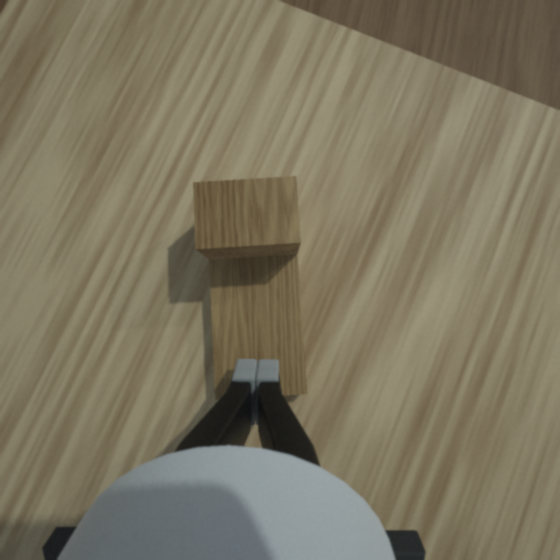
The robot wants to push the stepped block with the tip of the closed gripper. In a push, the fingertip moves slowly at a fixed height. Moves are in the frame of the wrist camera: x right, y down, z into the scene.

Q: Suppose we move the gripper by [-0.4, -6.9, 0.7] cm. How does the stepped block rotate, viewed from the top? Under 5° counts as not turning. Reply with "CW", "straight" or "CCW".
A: straight
